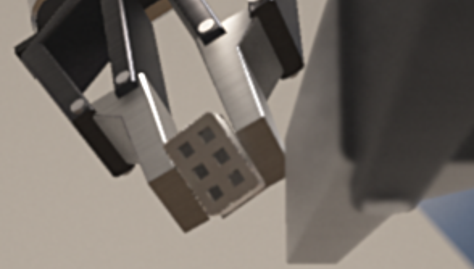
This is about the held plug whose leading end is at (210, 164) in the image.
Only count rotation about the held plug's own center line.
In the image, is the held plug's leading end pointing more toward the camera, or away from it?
toward
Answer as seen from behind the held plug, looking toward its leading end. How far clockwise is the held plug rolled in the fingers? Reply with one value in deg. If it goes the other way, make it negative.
6
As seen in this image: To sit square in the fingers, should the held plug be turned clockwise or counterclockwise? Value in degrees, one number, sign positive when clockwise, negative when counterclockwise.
6
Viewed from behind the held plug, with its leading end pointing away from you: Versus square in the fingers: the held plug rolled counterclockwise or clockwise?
clockwise
